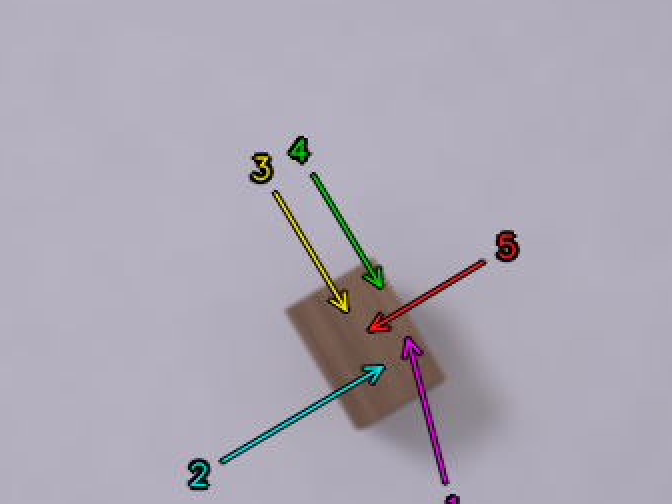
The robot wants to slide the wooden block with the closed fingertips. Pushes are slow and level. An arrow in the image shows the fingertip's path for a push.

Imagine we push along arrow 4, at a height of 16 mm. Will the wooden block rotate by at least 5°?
Yes.
